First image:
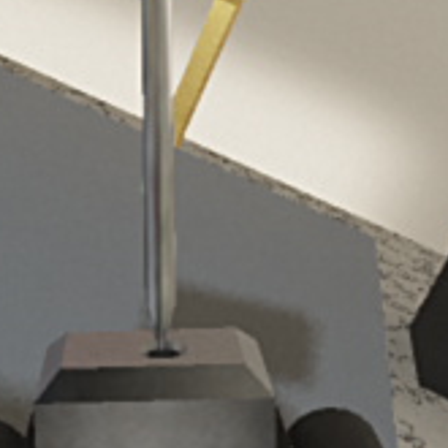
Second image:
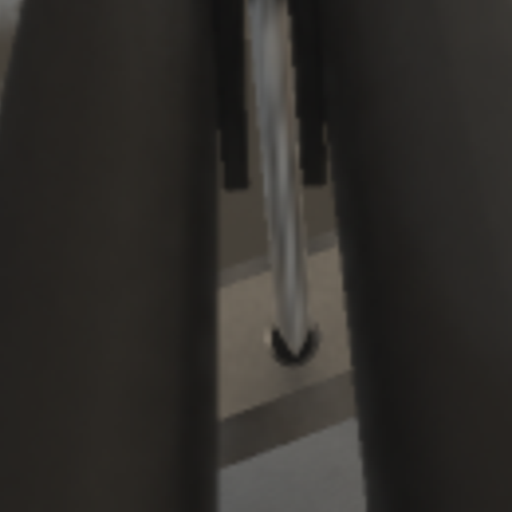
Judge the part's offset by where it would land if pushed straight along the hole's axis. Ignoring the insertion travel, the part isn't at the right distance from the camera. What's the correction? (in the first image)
Move it farther from the camera.
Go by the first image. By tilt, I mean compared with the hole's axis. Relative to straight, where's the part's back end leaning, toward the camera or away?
It's leaning away from the camera.
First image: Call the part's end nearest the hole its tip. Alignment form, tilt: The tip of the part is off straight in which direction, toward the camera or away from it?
The tip is off straight by 9° toward the camera.
